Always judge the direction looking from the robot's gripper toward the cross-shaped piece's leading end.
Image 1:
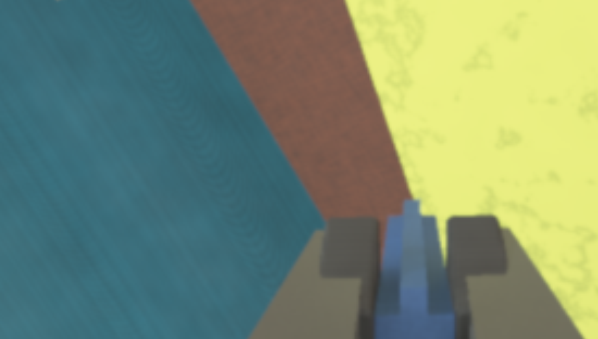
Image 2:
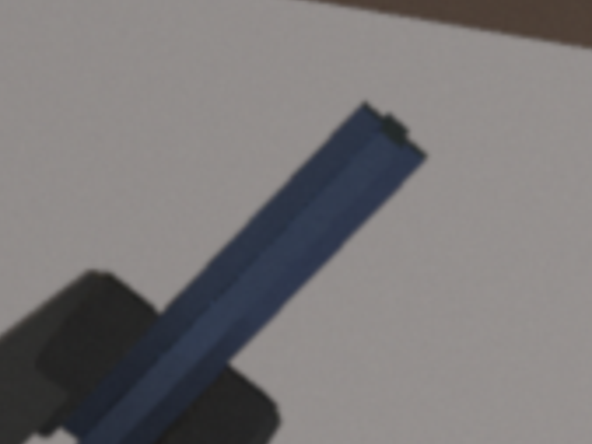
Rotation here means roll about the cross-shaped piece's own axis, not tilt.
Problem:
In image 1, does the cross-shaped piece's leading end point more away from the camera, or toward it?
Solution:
Away
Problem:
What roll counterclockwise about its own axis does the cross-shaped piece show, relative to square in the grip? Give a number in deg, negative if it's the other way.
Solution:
0
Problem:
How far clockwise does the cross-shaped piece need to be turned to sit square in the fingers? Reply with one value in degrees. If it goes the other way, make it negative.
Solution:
0
